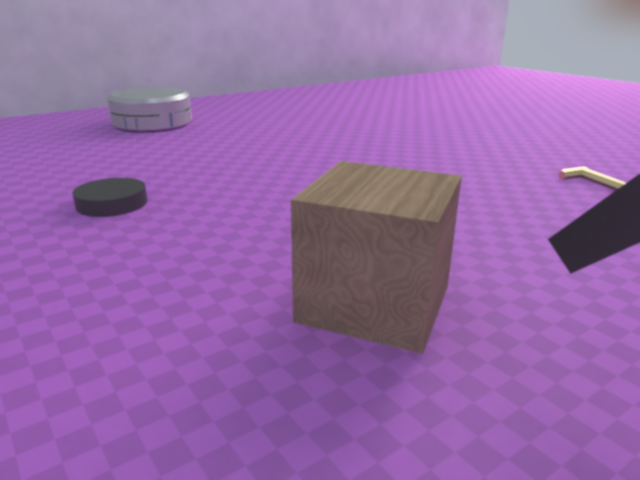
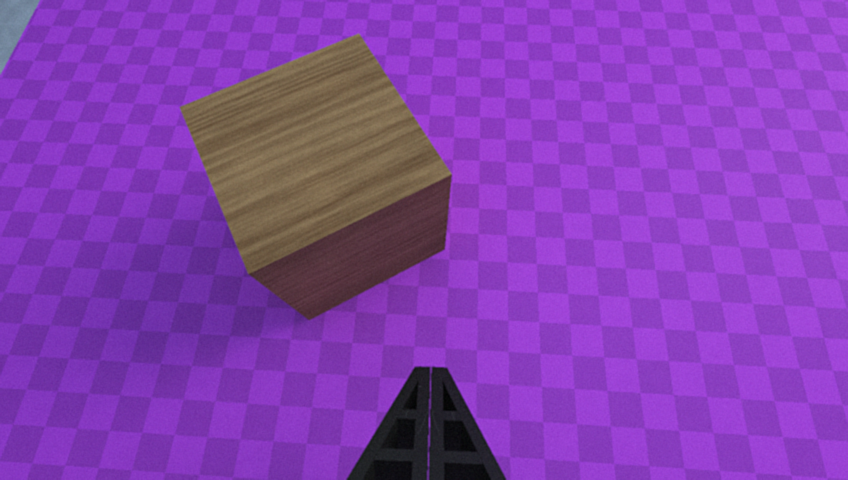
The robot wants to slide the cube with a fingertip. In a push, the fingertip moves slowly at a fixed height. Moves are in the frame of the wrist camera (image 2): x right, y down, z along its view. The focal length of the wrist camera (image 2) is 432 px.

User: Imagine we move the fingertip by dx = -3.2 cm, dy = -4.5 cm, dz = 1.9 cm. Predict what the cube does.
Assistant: It slides, and turns clockwise by about 10° (seen from above).

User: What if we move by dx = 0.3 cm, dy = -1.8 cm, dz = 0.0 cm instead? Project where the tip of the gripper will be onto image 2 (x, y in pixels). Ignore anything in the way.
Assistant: (442, 322)
